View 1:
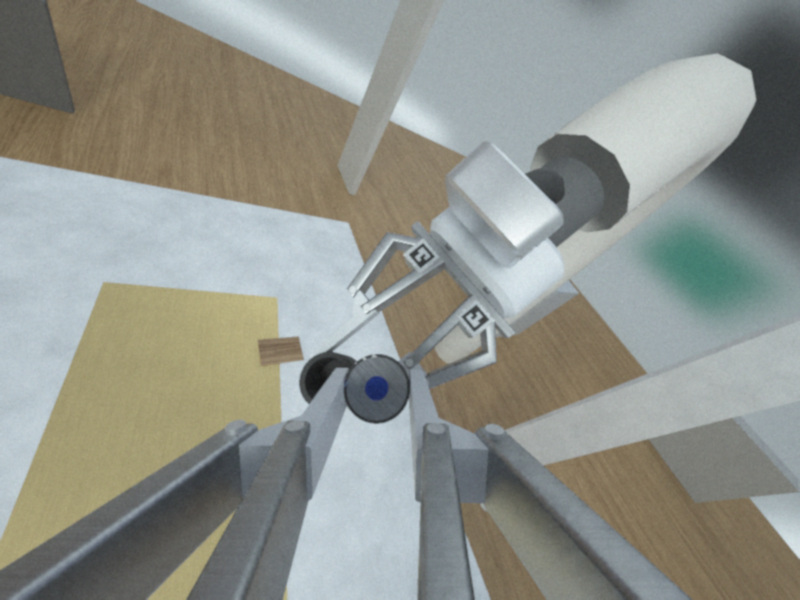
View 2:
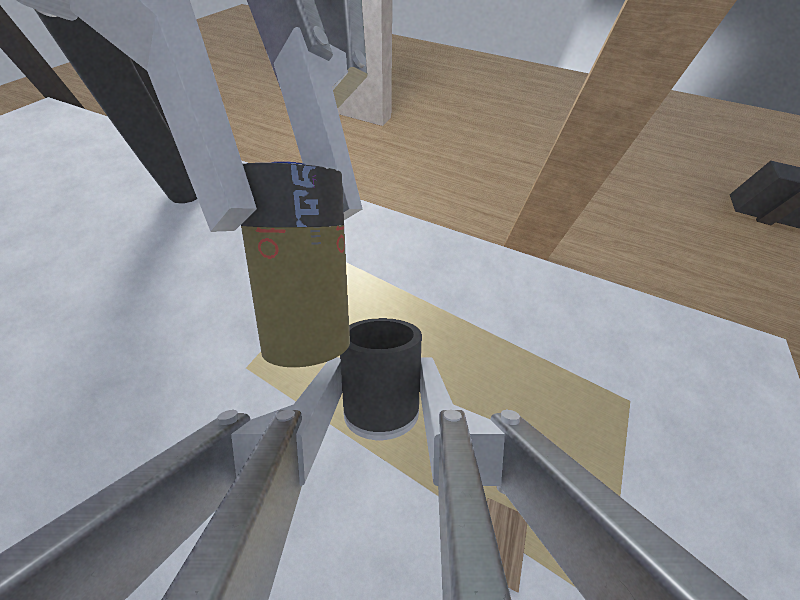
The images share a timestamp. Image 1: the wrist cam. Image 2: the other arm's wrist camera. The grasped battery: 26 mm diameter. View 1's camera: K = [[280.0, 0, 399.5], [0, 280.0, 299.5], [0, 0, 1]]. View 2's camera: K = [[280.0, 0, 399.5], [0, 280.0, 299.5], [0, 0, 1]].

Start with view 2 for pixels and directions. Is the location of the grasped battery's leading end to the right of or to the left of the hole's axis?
Left

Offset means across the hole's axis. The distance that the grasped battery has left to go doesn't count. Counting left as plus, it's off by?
25.5 mm

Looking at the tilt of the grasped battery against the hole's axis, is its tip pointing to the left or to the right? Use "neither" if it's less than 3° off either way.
neither

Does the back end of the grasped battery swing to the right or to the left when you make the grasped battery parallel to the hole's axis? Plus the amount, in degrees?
0°

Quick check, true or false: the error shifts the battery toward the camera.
True

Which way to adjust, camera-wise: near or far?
Far.
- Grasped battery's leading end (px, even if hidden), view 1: (383,382)
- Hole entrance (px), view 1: (327,380)
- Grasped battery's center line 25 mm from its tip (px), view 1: (380,384)
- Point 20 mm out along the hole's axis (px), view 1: (318,381)
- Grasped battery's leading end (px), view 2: (307,345)
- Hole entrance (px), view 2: (380,333)
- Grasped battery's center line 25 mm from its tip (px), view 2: (299,266)
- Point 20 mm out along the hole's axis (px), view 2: (380,285)
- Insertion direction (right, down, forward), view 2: [-0.01, 0.95, 0.31]
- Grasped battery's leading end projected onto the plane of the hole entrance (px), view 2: (309,366)
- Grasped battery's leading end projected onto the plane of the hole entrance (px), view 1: (384,381)
